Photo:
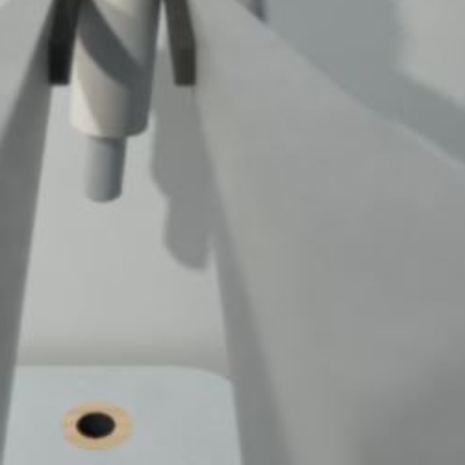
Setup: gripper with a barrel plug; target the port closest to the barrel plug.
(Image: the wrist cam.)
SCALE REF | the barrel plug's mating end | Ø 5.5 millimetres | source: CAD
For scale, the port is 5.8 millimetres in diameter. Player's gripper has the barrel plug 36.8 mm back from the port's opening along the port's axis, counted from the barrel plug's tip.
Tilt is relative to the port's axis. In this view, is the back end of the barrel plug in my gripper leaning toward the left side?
No

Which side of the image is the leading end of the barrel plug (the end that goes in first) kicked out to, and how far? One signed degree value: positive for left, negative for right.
6°

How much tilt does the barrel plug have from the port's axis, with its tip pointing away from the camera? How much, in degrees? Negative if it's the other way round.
0

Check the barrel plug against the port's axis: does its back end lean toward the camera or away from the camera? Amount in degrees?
0 deg

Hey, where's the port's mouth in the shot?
(95, 425)

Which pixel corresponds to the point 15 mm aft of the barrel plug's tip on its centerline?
(111, 93)

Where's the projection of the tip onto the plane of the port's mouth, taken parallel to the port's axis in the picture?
(102, 425)
